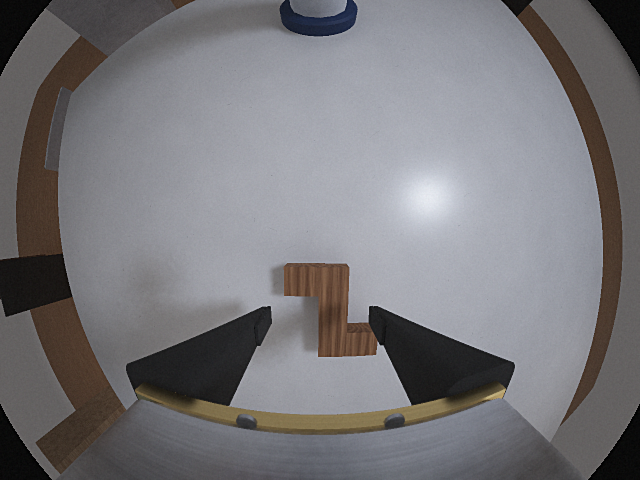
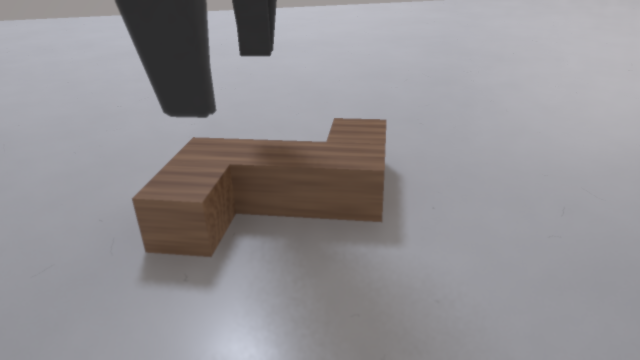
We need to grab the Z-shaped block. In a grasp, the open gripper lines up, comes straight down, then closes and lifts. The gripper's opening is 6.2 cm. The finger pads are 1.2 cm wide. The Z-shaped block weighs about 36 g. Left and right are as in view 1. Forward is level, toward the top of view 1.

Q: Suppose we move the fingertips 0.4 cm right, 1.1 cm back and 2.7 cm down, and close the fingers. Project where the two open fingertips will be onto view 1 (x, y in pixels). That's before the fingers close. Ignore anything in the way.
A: [284, 315] and [365, 314]

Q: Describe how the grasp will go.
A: The fingers miss it, and close on air.

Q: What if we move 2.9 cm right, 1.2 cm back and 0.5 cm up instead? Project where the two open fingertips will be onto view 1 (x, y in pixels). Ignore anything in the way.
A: [317, 335] and [411, 329]

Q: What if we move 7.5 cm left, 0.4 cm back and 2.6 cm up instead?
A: [155, 321] and [240, 335]

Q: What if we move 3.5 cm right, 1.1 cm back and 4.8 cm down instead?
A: [324, 307] and [395, 304]

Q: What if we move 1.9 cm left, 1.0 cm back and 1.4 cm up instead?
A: [238, 335] and [341, 338]

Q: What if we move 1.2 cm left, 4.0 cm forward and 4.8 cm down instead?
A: [267, 247] and [342, 247]

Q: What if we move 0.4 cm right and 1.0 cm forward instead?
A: [277, 300] and [375, 299]

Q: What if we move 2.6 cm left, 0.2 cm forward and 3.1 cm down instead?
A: [247, 297] and [326, 298]
